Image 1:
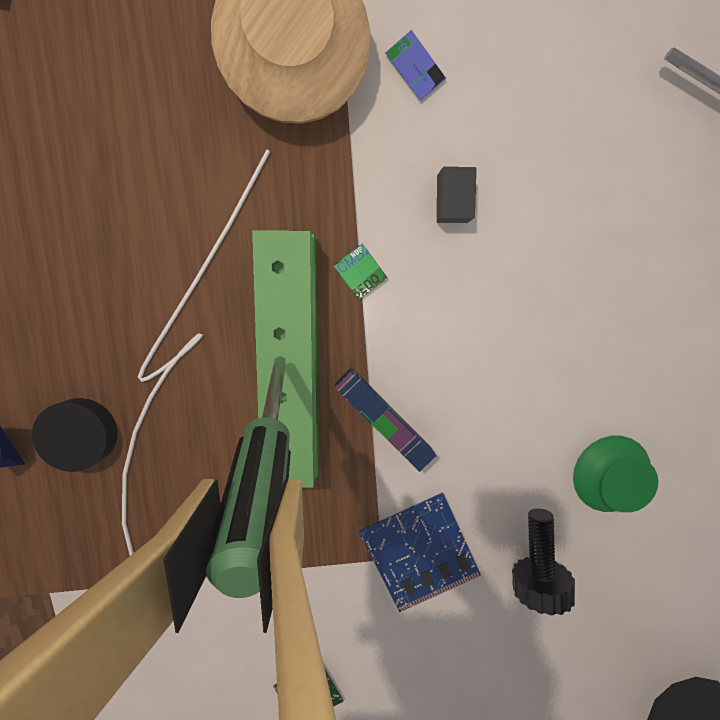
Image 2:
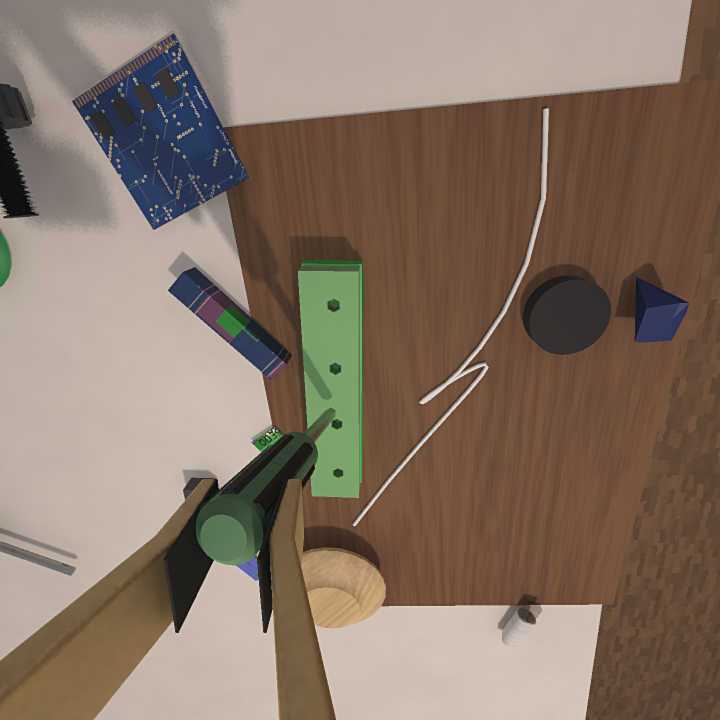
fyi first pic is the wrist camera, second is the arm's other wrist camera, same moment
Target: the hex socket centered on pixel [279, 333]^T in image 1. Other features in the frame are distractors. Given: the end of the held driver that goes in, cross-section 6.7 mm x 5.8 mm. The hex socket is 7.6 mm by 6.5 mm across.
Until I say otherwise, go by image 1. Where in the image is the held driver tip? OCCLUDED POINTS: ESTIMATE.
(280, 360)

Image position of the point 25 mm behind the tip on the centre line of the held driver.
(276, 382)

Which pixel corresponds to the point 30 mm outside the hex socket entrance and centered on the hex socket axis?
(269, 337)

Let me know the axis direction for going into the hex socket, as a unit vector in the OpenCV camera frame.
[-0.04, -0.13, 0.99]

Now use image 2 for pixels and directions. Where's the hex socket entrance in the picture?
(336, 424)

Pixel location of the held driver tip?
(330, 412)

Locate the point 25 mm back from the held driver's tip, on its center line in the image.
(321, 424)

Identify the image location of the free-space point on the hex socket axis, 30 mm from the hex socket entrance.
(330, 454)

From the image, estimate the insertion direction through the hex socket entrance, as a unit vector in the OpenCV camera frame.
[0.04, -0.40, 0.92]

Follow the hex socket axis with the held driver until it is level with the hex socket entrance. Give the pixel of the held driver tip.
(333, 403)

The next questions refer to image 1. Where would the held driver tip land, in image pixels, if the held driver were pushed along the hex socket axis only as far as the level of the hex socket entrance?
(283, 358)

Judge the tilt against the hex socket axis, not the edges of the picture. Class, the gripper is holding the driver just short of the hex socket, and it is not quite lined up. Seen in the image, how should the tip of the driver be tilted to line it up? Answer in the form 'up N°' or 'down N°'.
down 18°

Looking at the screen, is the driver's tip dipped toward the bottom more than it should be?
No

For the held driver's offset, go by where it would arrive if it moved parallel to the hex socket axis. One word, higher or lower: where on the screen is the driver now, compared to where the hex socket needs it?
lower

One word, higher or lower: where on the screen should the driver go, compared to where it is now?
higher

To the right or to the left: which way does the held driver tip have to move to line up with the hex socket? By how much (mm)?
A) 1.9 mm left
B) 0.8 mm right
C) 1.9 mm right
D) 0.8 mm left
A

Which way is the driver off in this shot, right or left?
It's off to the right.

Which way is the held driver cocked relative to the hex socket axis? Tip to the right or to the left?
Left

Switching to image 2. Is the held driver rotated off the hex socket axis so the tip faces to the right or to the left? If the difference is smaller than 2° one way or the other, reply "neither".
Right

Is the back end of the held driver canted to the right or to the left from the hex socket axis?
Left
